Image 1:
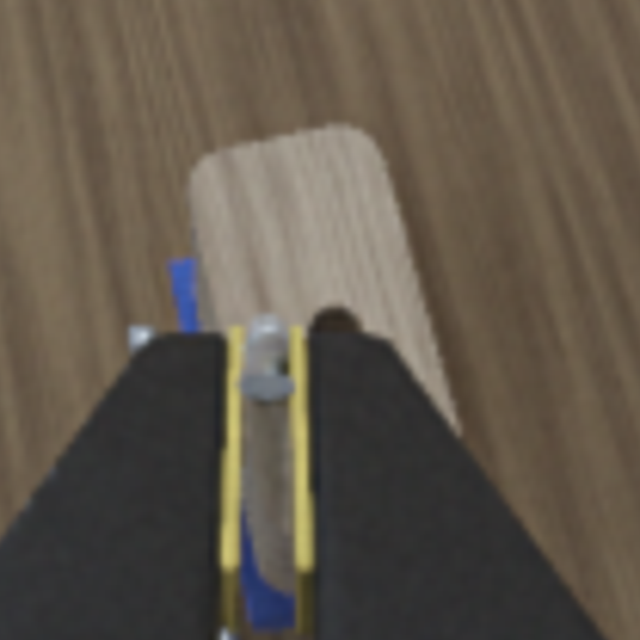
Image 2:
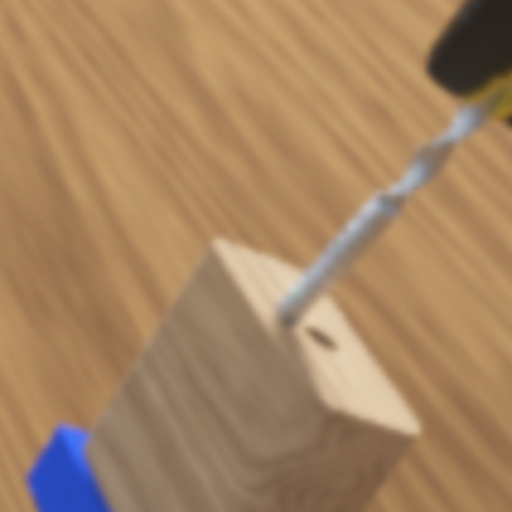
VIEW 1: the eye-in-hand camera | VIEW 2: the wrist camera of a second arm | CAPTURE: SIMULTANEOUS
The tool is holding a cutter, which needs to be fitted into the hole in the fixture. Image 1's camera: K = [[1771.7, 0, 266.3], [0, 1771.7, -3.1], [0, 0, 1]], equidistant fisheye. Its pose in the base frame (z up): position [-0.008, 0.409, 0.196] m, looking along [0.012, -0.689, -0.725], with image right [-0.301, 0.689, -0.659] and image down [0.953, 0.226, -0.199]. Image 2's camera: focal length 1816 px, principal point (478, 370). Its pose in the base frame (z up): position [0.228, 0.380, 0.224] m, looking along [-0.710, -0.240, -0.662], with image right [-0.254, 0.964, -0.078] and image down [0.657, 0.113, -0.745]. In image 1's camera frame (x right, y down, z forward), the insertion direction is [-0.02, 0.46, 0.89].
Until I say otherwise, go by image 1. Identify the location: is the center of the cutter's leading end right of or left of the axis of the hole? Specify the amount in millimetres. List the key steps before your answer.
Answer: Leading end at (267, 334), hole at (335, 331)
Gap along the axis ≈ 0.8 mm
Pushed straight in, it lands at (267, 336)
Its miss has a component of 67.2 px left
Scale that way ≈ 8.85 px/mm
Offset = 67.2 / 8.85 = 7.6 mm
Final answer: Left, 7.6 mm
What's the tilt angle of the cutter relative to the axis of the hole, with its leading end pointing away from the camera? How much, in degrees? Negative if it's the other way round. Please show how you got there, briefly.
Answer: Leading end at (267, 334)
50 mm back along its center line: (267, 371)
If it were straight, that would be at (277, 168)
The difference has a component of 191.6 px closer to the camera
At about 11.07 px/mm, that's 191.6 / 11.07 = 17.3 mm
Its back end leans asin(17.3 / 50) = 20° that way, so its leading end points farther from the camera
Final answer: 20
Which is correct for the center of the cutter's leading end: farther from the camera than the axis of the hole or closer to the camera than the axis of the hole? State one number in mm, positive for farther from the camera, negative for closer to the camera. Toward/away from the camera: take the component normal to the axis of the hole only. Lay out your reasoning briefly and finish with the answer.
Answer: Image 1: leading end at (267, 334), hole at (335, 331)
Image 2: leading end at (284, 316), hole at (321, 338)
Let g be the gap along the axis, d the offset away from image 1's camera, and s the offset to the right in image 1
s ≈ -7.6 mm
In image 1 it looks -1.8 mm out along the axis: 0.29 g + 0.95 d + 0.06 s = -1.8
In image 2 it looks -0.5 mm out along the axis: 0.95 g + 0.3 d + 0.1 s = -0.5
Solving: g = 0.8 mm, d = -1.7 mm
Final answer: -1.7
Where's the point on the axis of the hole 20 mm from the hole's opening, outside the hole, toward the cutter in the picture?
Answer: (345, 275)
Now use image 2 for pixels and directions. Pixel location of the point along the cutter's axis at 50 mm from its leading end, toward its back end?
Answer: (479, 105)
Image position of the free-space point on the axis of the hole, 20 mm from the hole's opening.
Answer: (390, 235)
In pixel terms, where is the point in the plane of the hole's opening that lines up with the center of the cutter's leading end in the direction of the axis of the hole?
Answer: (281, 320)
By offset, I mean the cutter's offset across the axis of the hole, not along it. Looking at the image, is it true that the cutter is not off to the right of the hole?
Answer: Yes
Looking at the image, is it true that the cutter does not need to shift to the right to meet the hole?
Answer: No
